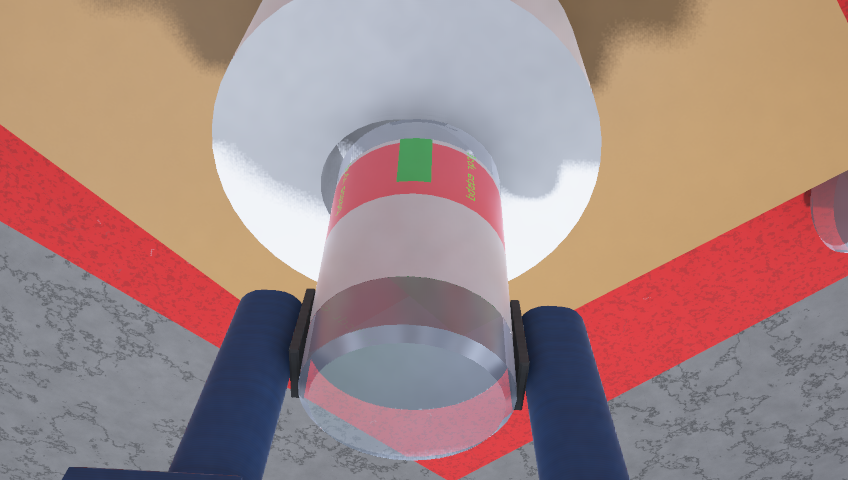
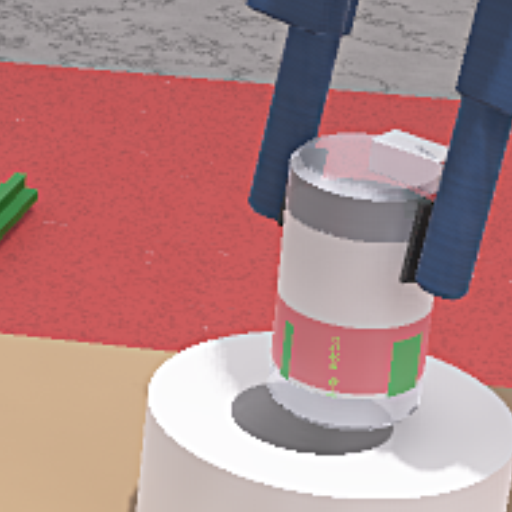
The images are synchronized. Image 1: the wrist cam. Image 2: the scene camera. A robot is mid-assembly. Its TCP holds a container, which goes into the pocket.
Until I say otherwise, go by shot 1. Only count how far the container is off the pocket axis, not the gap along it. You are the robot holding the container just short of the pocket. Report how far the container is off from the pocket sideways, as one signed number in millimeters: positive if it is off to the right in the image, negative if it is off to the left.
+3.7 mm
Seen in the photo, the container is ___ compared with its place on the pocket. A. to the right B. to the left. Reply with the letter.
A
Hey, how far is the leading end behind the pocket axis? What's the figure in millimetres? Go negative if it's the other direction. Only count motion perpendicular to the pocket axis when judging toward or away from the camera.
-6.5
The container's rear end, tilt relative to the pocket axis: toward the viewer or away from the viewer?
Away
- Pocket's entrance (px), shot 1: [402, 191]
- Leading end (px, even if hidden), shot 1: [418, 182]
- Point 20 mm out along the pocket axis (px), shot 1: [398, 243]
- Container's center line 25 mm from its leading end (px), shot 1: [414, 255]
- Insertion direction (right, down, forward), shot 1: [0.03, -0.64, 0.77]
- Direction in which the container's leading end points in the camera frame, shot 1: [0.03, -0.67, 0.74]
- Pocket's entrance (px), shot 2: [312, 417]
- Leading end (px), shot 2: [343, 397]
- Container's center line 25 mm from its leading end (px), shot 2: [354, 305]
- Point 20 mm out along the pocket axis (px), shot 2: [321, 343]
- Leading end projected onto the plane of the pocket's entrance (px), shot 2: [341, 416]
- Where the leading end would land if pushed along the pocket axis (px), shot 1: [419, 170]
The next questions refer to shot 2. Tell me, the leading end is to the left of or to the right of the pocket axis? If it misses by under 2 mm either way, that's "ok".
Right
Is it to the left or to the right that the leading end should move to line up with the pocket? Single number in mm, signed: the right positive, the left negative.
-7.0
